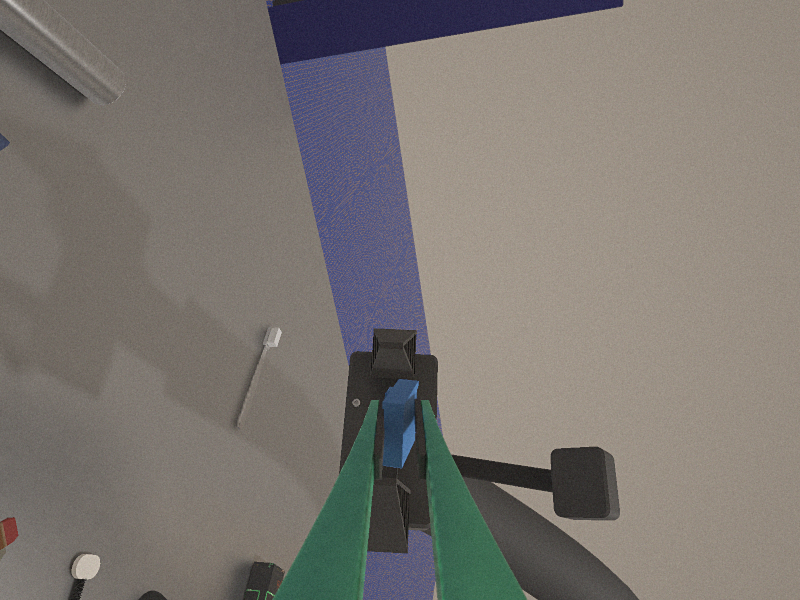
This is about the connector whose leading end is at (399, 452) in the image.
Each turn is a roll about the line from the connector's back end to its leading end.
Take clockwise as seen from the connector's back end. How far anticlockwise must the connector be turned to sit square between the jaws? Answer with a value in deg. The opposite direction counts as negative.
13

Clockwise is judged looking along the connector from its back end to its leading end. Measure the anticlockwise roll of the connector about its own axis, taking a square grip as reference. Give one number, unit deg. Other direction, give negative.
-13
